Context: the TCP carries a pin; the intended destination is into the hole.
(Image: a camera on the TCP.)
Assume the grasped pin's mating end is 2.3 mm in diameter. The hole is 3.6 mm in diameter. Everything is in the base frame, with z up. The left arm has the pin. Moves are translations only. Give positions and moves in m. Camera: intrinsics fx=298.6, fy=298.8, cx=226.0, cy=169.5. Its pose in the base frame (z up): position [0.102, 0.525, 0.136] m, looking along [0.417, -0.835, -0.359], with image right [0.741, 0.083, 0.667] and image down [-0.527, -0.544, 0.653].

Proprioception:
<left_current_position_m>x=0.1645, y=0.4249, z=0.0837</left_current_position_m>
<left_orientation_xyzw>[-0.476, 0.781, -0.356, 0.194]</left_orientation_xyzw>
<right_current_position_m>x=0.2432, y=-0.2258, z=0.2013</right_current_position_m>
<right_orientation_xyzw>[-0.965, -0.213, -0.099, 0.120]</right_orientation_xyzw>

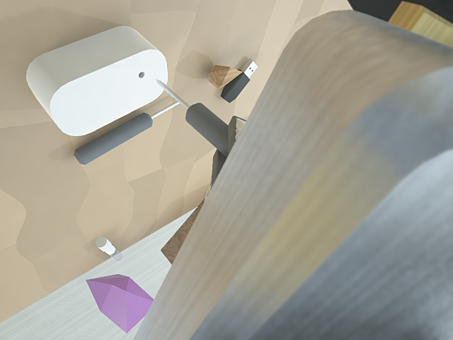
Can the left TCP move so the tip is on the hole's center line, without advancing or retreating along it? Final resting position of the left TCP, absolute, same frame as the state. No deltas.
x=0.1618, y=0.4232, z=0.0837
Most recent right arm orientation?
[-0.965, -0.213, -0.099, 0.120]
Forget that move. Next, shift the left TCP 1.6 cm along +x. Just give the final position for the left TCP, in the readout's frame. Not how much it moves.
x=0.1805, y=0.4249, z=0.0837
